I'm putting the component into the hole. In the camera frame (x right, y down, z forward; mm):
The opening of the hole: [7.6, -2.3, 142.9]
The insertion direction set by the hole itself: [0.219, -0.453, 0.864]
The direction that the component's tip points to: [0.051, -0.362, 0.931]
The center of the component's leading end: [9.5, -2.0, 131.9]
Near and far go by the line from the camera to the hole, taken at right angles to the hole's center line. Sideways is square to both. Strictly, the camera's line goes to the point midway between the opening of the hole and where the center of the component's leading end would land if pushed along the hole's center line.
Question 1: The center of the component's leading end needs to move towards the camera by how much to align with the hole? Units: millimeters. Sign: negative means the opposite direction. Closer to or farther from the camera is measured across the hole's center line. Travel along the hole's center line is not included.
-6
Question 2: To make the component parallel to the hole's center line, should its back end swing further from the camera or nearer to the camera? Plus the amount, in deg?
9° further
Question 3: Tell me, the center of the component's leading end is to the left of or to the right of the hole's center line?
Right
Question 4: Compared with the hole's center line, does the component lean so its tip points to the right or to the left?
Left
